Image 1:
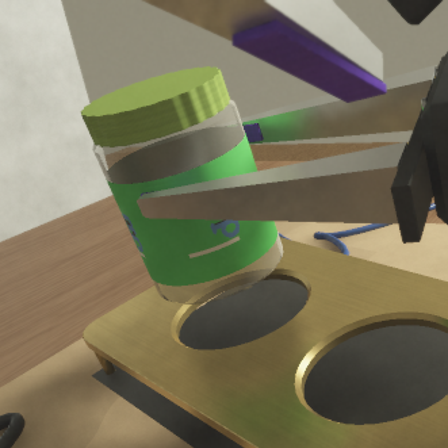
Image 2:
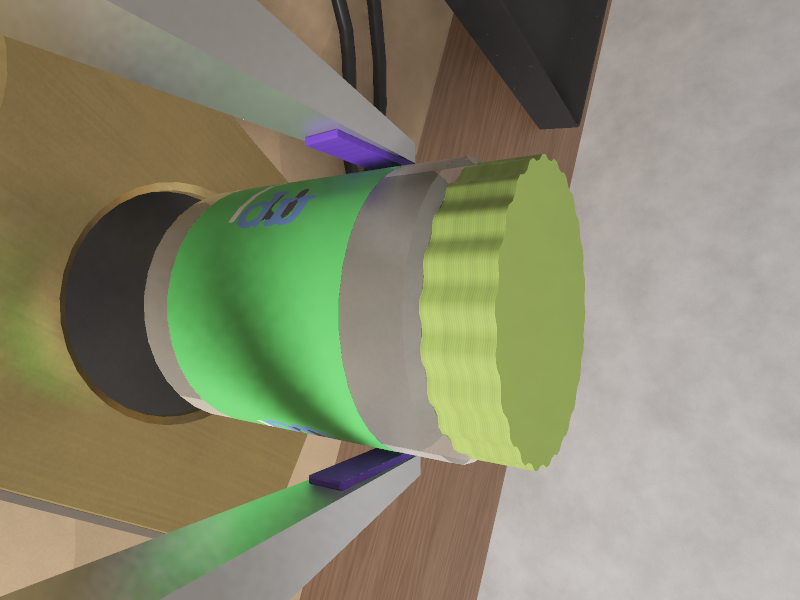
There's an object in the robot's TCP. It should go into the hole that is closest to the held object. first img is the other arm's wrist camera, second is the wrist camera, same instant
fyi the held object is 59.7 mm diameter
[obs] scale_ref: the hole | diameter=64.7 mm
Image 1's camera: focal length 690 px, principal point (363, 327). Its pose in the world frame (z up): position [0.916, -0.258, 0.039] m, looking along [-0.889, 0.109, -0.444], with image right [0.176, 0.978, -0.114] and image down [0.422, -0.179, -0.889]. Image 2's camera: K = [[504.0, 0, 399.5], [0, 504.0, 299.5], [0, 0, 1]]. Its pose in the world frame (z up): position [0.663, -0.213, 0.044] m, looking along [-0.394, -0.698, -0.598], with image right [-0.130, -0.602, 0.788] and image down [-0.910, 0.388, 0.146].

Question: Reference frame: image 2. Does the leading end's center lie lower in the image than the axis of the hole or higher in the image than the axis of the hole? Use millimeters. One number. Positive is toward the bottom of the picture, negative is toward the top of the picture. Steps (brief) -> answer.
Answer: Leading end at (244, 304), hole at (191, 303)
Gap along the axis ≈ 19.6 mm
Pushed straight in, it lands at (199, 303)
Its miss has a component of 0.6 px toward the top of the picture
Scale that way ≈ 3.44 px/mm
Offset = 0.6 / 3.44 = 0.2 mm
=> -0.2
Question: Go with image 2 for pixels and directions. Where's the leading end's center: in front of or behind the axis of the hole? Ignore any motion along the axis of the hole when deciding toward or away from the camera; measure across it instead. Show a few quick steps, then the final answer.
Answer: Image 2: leading end at (244, 304), hole at (191, 303)
Image 1: leading end at (221, 271), hole at (240, 306)
Let g be the gap along the axis, d the offset away from image 2's camera, and s the offset downward in image 2
s ≈ -0.2 mm
In image 2 it looks 13.5 mm out along the axis: 0.58 g + 0.82 d = 13.5
In image 1 it looks 18.0 mm out along the axis: 0.89 g + 0.25 d + 0.39 s = 18.0
Solving: g = 19.6 mm, d = 2.6 mm
=> Behind
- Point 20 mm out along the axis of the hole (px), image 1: (226, 269)
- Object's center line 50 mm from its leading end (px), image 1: (181, 168)
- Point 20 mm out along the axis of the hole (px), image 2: (237, 304)
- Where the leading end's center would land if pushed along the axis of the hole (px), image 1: (235, 306)
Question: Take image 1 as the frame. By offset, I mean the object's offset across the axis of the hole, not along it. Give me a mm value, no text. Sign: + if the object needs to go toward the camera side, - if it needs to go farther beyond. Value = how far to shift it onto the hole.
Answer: 1.3
